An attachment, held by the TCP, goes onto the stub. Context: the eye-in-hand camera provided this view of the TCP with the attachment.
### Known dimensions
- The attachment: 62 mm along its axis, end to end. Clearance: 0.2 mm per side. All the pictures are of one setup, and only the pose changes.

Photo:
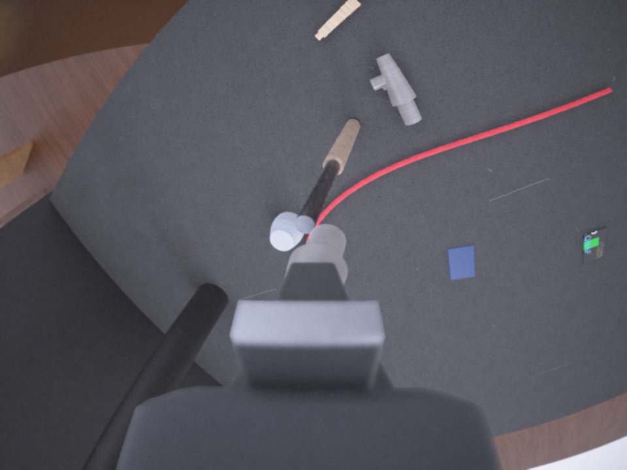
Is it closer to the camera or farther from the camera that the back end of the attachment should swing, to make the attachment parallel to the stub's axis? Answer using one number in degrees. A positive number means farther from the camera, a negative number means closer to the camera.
0

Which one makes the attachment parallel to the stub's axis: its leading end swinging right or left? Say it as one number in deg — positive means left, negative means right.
0

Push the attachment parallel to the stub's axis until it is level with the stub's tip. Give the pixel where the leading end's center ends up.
[328, 239]

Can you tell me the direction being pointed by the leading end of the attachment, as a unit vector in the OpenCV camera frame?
[0.22, -0.54, 0.81]

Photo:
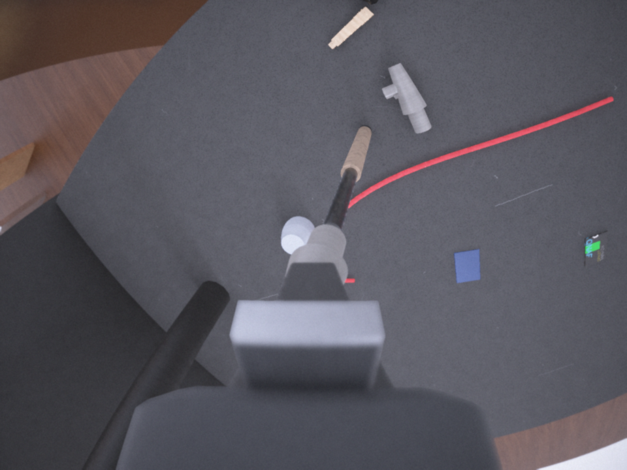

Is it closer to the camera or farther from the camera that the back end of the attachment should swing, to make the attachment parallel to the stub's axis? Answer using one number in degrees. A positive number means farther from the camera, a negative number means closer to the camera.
0

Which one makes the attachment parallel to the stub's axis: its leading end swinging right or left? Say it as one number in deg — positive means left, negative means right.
0

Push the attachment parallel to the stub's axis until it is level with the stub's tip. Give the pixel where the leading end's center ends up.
[330, 231]

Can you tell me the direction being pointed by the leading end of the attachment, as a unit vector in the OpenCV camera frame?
[0.22, -0.54, 0.82]

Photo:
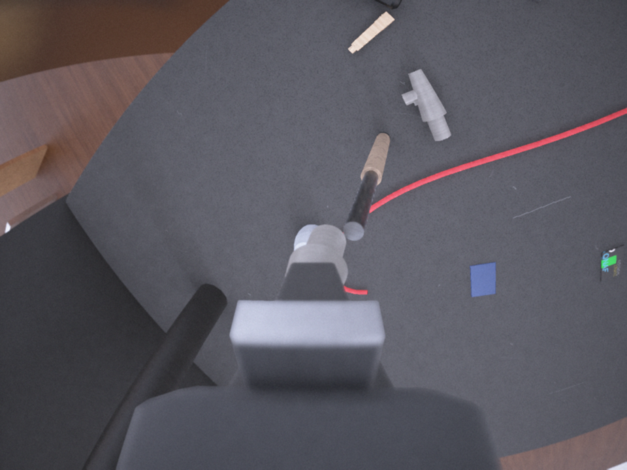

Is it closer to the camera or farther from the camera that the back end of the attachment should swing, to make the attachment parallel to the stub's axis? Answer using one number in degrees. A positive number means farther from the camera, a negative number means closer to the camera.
-2

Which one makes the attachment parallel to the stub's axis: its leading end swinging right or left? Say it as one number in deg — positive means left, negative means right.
-3

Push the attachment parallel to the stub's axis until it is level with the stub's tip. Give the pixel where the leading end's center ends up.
[328, 237]

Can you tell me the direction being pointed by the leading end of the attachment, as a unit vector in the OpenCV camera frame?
[0.22, -0.54, 0.82]
